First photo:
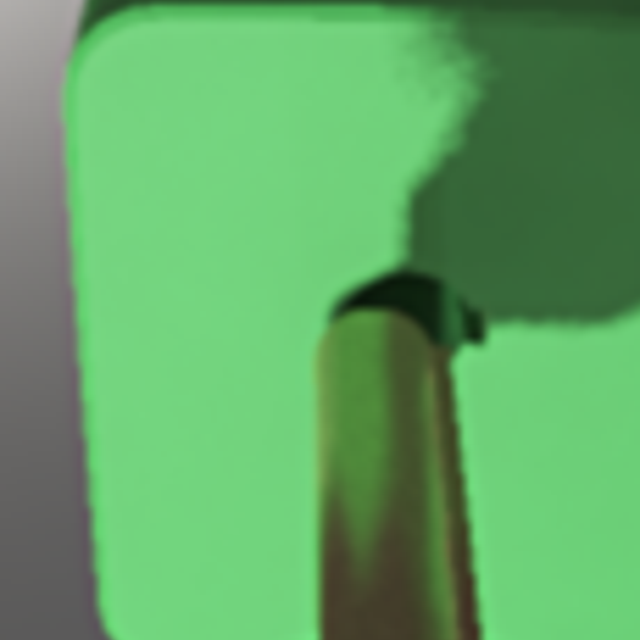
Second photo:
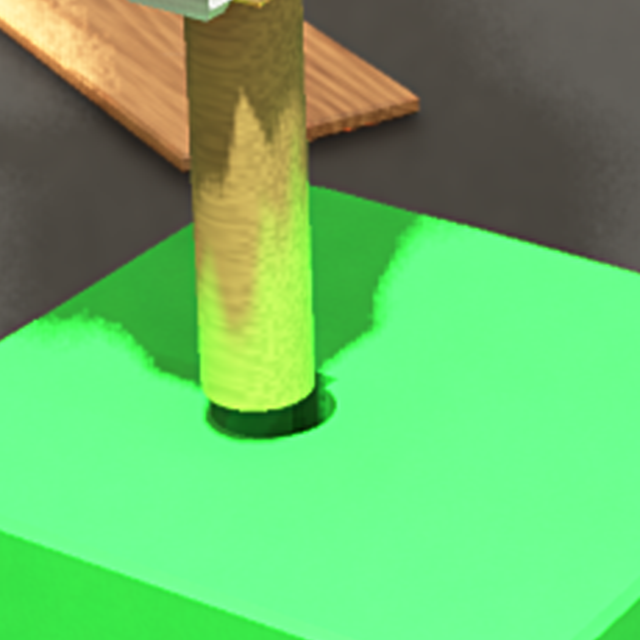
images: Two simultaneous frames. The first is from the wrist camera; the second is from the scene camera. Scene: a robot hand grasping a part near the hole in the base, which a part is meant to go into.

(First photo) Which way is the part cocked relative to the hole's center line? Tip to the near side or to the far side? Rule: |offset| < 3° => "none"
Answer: none
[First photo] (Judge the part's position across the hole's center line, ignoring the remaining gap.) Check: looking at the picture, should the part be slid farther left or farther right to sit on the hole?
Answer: Farther right
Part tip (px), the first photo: (372, 359)
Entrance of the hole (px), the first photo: (404, 326)
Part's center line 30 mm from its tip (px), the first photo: (383, 558)
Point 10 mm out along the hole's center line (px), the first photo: (410, 383)
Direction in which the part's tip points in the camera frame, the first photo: [-0.01, -0.68, 0.73]
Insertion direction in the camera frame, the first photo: [-0.01, -0.68, 0.73]
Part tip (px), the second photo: (257, 382)
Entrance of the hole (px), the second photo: (273, 406)
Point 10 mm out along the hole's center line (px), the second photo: (270, 325)
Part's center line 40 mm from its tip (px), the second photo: (244, 41)
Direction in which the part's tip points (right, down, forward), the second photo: [0.00, 0.90, 0.44]
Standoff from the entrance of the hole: 5 mm
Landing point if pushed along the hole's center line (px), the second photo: (259, 422)
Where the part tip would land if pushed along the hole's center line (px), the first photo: (370, 331)
